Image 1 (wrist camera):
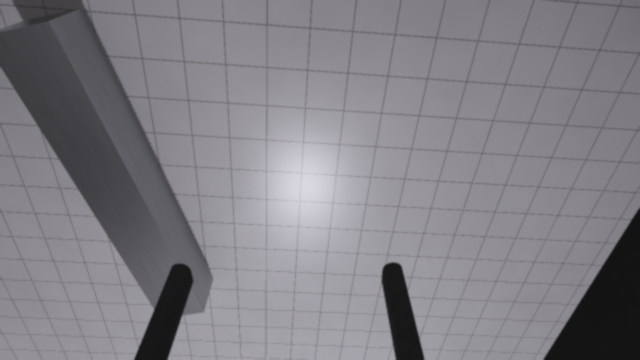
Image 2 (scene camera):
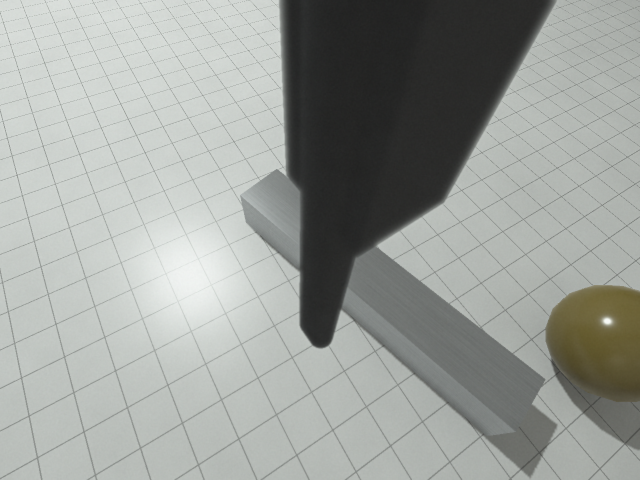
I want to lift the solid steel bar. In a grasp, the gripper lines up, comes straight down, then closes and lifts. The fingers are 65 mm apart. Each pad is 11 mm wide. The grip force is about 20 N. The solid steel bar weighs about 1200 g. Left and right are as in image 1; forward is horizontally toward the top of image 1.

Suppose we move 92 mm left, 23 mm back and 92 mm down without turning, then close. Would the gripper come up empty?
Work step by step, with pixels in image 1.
Open fingertips: (76, 183) and (192, 182)
Their height above the table: 6 mm
Way in: clear.
The fingers overlap it by 22 mm from their tips.
Width at the pads: 30 mm
Once gripped, the pads press on it about 10° from head-on.
Weight: about 1200 g
Center of mass: (127, 189), 1 mm horizontally from the middle of where it's gripped
The pads can hold that.
Answer: No
